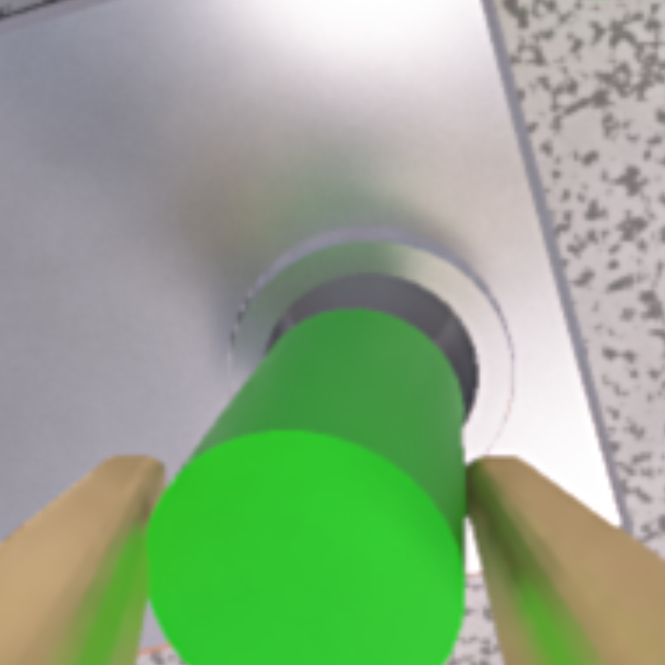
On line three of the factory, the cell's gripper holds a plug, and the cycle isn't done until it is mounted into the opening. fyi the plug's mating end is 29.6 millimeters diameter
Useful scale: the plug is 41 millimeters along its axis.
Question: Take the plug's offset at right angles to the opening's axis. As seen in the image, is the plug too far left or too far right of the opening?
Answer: Too far left

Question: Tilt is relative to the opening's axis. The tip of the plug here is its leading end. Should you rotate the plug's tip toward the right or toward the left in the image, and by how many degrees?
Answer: Toward the left, 7°

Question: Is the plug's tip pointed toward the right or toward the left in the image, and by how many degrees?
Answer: Toward the right, 7°

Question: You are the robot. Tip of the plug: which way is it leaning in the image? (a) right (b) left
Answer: a
